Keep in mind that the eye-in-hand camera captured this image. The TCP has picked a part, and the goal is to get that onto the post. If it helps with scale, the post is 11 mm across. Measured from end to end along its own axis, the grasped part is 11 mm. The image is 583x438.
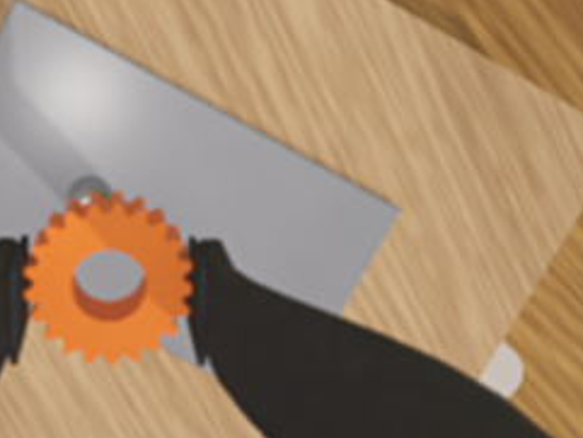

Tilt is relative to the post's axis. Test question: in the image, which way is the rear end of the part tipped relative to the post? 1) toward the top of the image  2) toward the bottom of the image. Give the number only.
2

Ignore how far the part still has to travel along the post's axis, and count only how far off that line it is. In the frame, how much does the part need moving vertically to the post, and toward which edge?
7.5 mm, toward the top edge

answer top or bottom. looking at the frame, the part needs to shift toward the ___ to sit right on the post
top

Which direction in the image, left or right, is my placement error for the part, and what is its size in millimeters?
Right, 2.8 mm

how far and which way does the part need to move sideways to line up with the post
2.8 mm left
